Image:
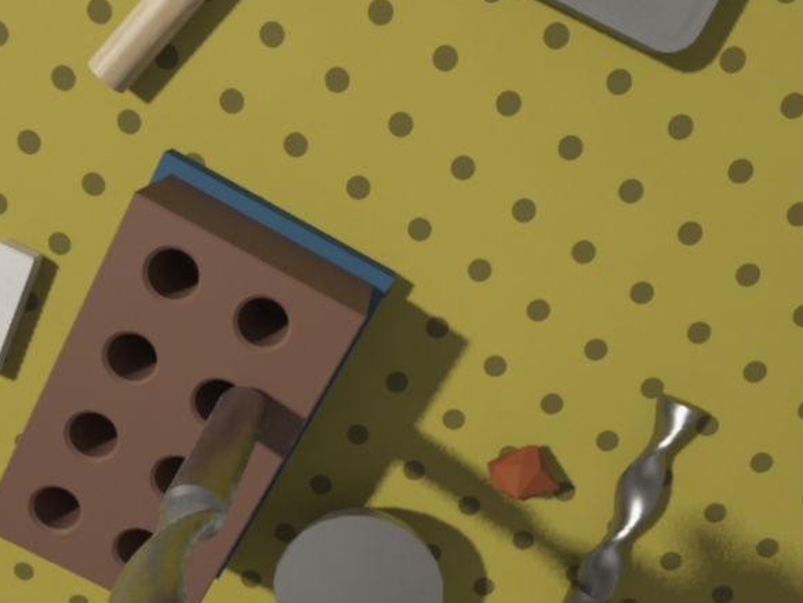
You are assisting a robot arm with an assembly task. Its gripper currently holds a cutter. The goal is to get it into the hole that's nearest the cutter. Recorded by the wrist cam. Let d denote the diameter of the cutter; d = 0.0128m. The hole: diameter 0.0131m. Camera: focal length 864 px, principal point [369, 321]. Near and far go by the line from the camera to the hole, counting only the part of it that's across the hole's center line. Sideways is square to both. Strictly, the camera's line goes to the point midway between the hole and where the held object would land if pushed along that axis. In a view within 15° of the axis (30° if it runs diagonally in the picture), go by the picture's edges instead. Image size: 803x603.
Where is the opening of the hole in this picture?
[218, 404]

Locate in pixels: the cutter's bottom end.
[243, 407]

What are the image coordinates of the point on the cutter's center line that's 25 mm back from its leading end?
[222, 450]

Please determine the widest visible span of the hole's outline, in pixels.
51

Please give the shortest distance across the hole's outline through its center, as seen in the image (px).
46

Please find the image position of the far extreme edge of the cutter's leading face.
[235, 423]

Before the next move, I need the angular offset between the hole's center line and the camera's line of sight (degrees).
26

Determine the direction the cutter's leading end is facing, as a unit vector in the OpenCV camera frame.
[0.05, -0.29, 0.95]

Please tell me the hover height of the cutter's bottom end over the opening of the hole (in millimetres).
1

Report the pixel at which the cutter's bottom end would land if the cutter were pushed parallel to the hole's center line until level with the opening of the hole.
[244, 405]

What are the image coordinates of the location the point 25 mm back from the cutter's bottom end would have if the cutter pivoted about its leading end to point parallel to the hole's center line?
[222, 450]

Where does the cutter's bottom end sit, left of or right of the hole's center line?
right
